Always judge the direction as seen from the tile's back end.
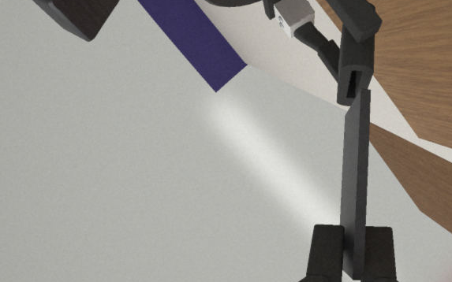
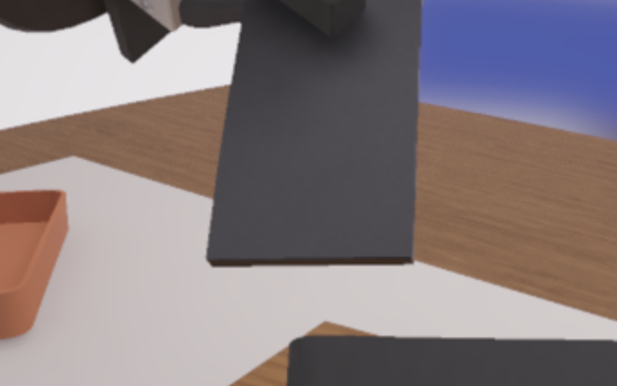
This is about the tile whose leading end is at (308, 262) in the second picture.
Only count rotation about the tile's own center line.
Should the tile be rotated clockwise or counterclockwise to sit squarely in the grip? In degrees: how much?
counterclockwise, 10°
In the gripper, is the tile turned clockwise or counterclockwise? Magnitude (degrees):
clockwise, 10°
